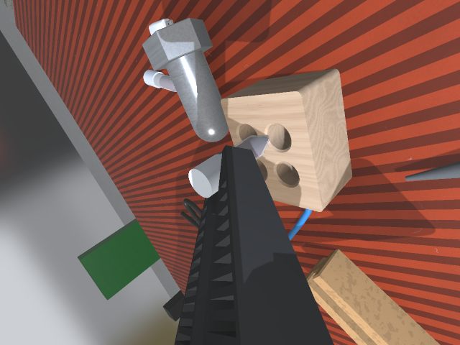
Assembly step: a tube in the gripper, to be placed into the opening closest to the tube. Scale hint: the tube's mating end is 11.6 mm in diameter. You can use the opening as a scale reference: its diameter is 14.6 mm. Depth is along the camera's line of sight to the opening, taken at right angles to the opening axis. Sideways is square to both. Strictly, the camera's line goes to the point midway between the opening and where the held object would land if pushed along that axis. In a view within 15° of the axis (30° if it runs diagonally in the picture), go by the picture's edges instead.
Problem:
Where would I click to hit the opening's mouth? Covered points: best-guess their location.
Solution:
(277, 138)

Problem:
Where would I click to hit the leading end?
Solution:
(267, 138)

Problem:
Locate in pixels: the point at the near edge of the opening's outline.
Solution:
(286, 132)

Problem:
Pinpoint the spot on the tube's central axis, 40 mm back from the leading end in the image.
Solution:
(215, 173)

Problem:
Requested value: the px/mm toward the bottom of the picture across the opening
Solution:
2.0

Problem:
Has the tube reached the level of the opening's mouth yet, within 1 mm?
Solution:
Yes

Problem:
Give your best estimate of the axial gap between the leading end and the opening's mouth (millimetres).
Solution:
0.2 mm

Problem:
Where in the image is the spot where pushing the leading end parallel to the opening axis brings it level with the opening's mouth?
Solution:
(267, 137)

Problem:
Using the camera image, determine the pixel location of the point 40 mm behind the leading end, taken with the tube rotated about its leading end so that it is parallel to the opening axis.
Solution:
(213, 175)

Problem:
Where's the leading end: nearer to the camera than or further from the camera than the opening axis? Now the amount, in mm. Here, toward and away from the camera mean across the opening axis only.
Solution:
Further, 5.9 mm

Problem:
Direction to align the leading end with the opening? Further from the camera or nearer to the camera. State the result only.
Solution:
Nearer

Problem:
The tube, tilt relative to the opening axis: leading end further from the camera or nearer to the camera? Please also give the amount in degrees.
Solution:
Further, 4°

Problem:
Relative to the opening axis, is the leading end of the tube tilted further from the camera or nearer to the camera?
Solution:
Further

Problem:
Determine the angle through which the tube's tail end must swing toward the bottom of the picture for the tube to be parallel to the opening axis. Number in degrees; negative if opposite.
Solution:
0
